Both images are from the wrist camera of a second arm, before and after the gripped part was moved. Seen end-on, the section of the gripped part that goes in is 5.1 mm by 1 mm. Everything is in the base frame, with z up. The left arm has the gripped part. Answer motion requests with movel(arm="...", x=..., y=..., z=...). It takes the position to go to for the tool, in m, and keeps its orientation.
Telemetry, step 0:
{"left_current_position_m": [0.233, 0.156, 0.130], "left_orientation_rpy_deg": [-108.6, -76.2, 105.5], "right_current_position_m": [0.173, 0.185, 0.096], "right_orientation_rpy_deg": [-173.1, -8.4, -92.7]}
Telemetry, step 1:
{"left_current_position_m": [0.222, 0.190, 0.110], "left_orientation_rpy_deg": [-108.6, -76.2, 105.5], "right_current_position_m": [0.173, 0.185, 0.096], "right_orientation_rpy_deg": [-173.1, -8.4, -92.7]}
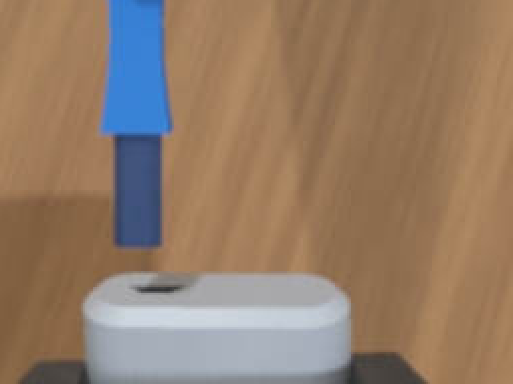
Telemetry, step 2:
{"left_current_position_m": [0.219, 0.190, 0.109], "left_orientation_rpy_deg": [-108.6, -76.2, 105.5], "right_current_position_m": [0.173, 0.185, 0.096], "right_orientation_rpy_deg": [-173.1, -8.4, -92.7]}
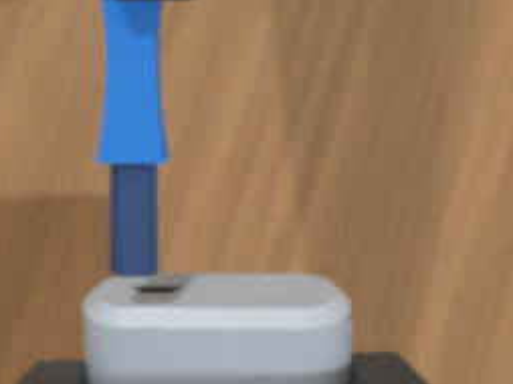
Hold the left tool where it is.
movel(arm="left", x=0.219, y=0.190, z=0.109)
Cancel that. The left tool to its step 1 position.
movel(arm="left", x=0.222, y=0.190, z=0.110)
